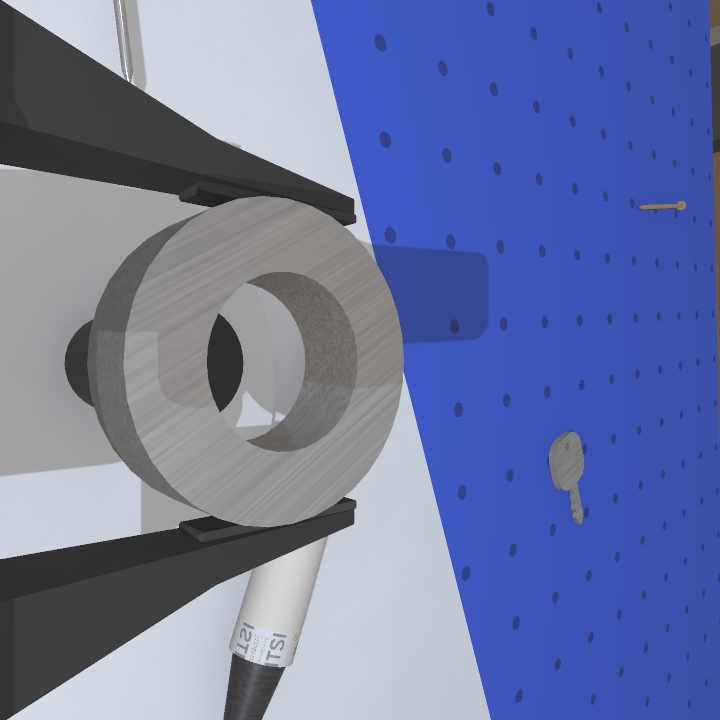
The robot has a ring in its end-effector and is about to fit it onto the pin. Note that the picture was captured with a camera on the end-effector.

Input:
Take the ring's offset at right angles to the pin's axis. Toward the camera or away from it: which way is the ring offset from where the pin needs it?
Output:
Away
